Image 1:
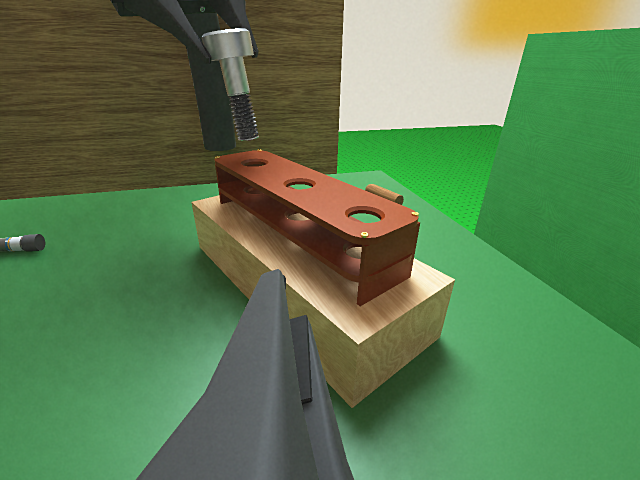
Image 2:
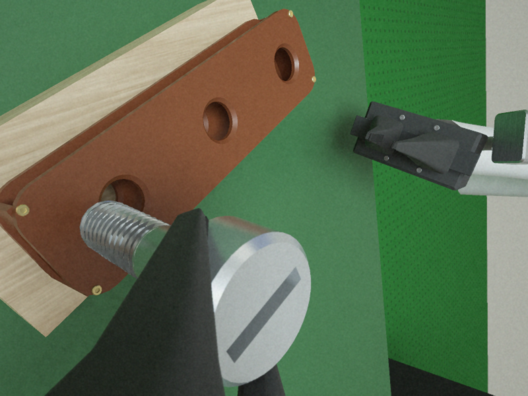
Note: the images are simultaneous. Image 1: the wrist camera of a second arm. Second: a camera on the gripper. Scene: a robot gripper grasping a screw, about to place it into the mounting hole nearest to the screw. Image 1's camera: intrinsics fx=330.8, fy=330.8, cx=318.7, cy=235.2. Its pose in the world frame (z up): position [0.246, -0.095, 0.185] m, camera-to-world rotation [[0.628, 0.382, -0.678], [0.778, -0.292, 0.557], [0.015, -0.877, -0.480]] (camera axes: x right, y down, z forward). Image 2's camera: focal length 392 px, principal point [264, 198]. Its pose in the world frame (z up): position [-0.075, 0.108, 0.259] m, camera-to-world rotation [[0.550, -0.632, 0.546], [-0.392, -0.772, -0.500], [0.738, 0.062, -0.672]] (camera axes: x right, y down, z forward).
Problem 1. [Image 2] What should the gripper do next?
Swing the screw's back end 8 degrees up in the image, pivoting on its tip. Move the screw 0.010 m up in the image and 0.016 m away from the camera. Then push it straight in.
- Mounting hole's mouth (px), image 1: [254, 162]
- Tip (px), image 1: [248, 138]
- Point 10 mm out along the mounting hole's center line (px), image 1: [253, 151]
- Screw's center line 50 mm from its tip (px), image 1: [235, 78]
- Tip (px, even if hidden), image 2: [105, 224]
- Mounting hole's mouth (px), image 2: [126, 202]
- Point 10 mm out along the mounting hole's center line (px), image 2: [137, 204]
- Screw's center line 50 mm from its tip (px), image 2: [182, 266]
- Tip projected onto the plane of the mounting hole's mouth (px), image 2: [85, 220]
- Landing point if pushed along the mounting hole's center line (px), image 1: [250, 157]
